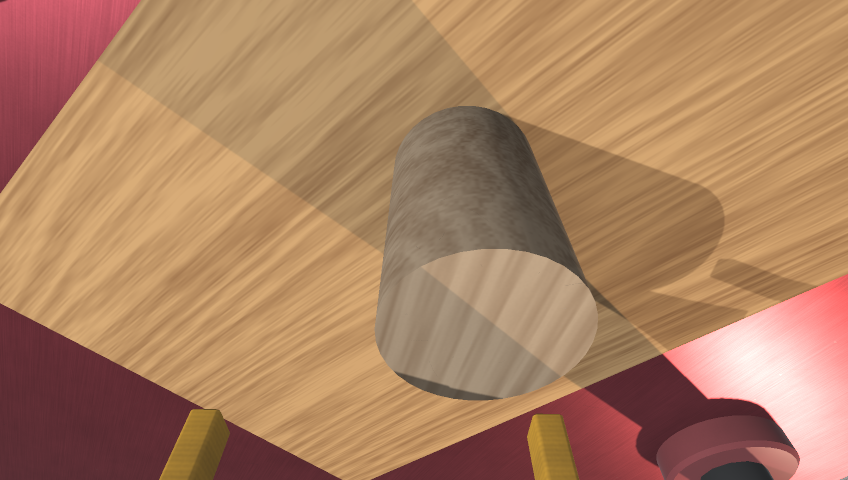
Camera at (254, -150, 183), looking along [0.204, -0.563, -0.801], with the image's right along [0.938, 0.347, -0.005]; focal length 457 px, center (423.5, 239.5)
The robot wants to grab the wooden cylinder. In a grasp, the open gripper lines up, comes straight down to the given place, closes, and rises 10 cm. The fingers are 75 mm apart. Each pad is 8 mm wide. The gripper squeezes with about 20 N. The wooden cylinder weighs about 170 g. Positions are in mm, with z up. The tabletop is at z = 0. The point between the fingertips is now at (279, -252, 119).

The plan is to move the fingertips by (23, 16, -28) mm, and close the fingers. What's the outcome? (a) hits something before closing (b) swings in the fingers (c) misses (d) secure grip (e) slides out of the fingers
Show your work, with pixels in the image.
Open fingertips: (348, 317) and (608, 321)
Their height above the table: 91 mm
Way in: clear.
The fingers overlap it by 4 mm from their tips.
Width at the pads: 61 mm
Once gripped, the pads press on it head-on.
Weight: about 170 g
Center of mass: (471, 236), 2 mm horizontally from the middle of where it's gripped
The pads can hold that.
Answer: d

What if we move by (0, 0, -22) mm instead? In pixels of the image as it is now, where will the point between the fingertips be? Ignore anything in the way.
(384, 351)

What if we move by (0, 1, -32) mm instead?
(388, 322)
